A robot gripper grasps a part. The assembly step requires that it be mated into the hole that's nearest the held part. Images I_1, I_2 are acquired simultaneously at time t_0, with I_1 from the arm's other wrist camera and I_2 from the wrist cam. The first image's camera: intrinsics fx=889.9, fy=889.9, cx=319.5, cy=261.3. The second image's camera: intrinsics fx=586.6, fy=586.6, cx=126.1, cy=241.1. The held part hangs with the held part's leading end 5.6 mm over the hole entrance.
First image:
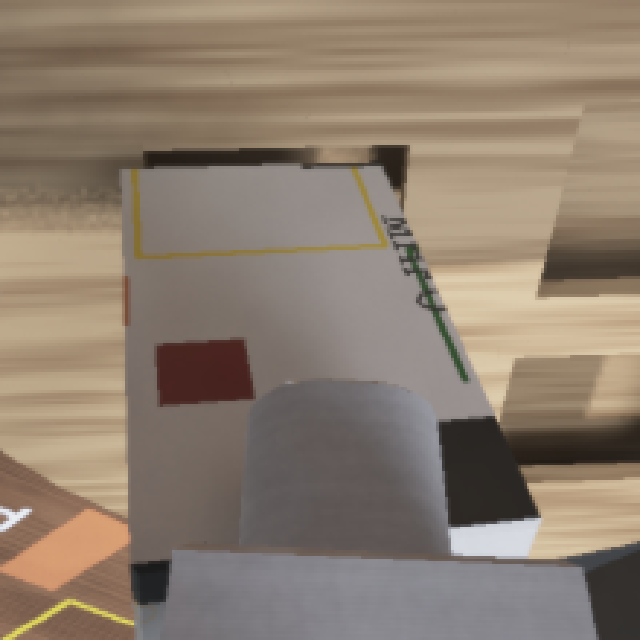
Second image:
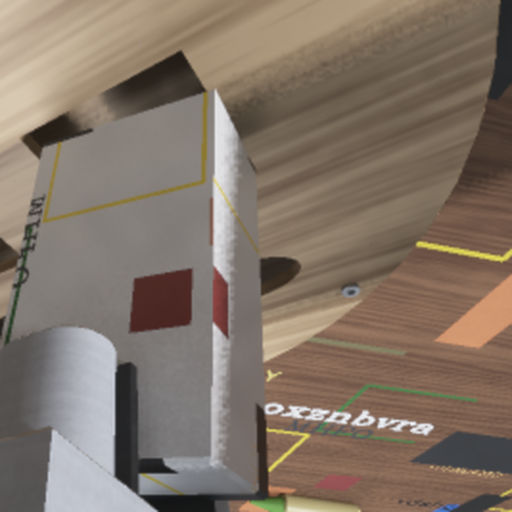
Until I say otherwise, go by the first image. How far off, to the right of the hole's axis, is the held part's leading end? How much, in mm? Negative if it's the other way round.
-4.6
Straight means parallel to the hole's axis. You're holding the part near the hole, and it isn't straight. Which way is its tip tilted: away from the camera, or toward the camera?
away
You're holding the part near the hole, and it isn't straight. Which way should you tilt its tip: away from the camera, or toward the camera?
toward
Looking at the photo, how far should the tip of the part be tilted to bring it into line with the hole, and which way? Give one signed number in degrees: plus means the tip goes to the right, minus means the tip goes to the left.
8°
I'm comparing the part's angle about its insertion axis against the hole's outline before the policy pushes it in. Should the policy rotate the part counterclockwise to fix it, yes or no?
Yes.
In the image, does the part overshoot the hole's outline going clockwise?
Yes.
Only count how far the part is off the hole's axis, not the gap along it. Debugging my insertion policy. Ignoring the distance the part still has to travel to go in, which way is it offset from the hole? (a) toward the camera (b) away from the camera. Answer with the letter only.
a
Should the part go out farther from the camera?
Yes
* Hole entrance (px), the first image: [279, 215]
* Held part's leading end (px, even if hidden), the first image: [250, 230]
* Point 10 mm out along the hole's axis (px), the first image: [279, 256]
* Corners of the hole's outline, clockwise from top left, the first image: [141, 151], [410, 145], [398, 271], [162, 278]
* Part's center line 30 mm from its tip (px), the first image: [278, 359]
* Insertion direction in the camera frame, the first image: [-0.04, -0.69, 0.72]
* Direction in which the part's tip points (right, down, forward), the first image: [-0.18, -0.61, 0.77]
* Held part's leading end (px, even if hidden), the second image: [150, 154]
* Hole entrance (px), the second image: [128, 141]
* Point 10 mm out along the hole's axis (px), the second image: [128, 170]
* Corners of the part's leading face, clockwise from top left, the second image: [48, 142], [212, 90], [251, 166], [102, 203]
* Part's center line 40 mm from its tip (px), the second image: [136, 319]
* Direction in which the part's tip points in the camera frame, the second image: [0.09, -0.84, 0.54]
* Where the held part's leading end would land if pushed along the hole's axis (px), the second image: [150, 138]
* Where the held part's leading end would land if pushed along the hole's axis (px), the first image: [251, 208]
